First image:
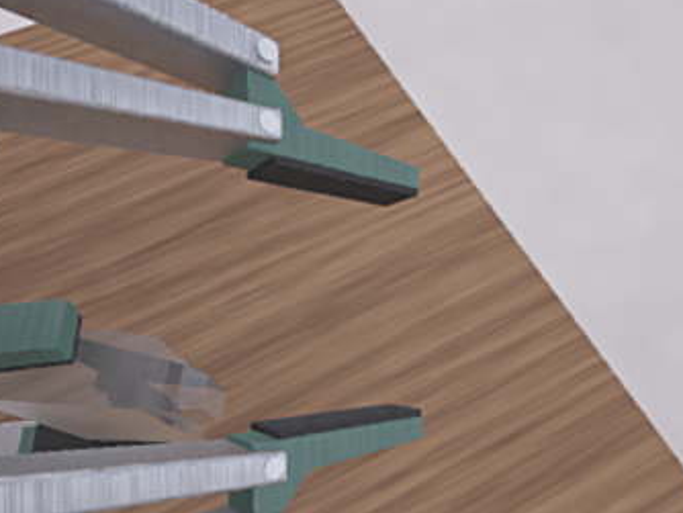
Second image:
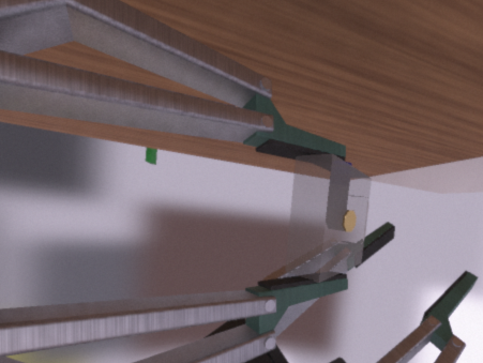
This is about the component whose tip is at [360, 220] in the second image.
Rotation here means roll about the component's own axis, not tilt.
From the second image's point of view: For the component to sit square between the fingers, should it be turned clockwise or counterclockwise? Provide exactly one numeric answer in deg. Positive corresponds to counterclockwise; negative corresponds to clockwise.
+9
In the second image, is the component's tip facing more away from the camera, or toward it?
Away
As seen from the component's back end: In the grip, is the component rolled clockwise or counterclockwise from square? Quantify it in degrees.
Clockwise, 9 deg
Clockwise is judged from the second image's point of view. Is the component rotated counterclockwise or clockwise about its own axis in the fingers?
Clockwise
